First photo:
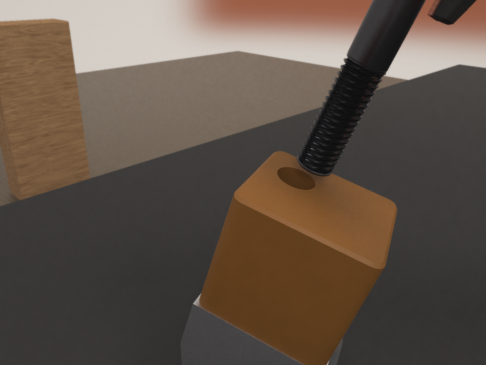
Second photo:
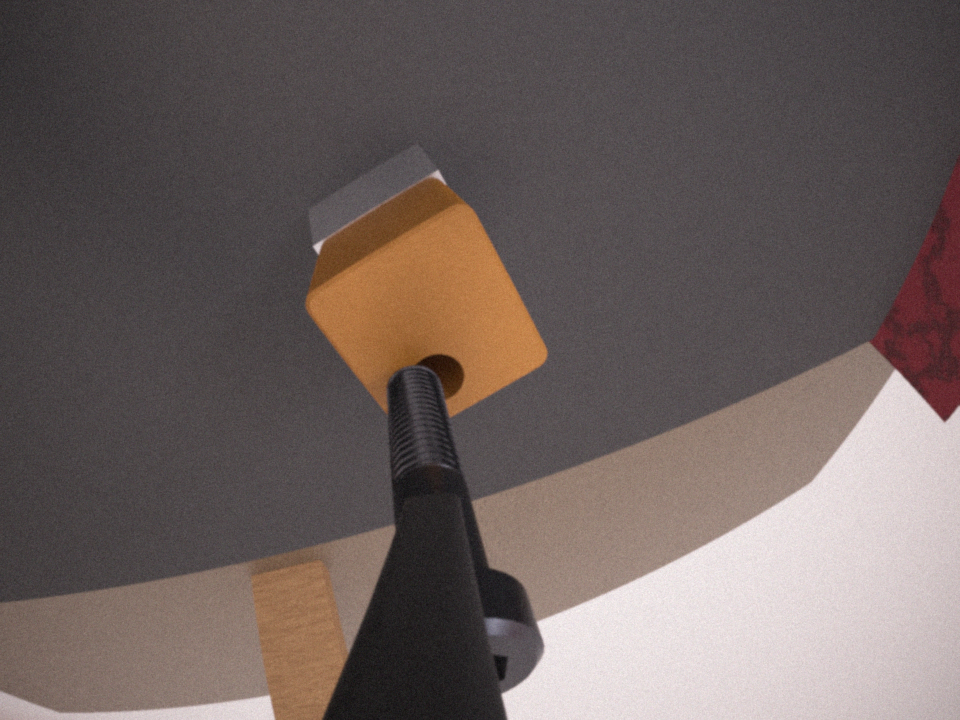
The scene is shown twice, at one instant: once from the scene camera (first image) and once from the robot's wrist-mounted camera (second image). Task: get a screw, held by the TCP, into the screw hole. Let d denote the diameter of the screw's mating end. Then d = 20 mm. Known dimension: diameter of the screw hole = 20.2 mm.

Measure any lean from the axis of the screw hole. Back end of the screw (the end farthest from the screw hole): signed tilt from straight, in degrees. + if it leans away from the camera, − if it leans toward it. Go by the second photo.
-4°
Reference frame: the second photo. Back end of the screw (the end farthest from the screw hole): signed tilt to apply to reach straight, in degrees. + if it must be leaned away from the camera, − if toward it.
4°
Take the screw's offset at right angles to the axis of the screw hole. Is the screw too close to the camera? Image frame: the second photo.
Yes.
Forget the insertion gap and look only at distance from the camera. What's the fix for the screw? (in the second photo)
Move it away from the camera.
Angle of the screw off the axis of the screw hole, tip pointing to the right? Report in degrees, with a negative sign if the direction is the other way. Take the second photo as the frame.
1
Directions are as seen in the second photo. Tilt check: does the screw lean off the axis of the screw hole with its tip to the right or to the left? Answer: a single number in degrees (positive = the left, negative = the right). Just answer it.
-1
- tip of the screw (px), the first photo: (313, 165)
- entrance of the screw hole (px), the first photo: (296, 178)
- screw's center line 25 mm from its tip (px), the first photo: (335, 123)
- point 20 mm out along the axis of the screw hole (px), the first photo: (310, 143)
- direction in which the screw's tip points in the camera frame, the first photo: [-0.34, 0.79, 0.51]
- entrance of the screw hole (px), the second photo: (437, 378)
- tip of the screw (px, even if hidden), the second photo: (414, 389)
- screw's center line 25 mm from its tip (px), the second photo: (419, 427)
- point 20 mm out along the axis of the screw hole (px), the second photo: (446, 408)
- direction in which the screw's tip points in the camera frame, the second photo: [-0.19, -0.42, 0.89]
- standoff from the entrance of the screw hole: 6 mm
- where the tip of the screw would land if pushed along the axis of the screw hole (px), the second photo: (412, 379)
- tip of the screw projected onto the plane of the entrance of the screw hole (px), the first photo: (309, 176)
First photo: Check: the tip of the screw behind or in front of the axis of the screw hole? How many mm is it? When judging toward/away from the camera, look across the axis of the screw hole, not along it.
7 mm behind
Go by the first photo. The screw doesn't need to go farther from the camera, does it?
No, it doesn't.
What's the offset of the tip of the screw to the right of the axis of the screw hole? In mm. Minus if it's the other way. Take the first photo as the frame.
6
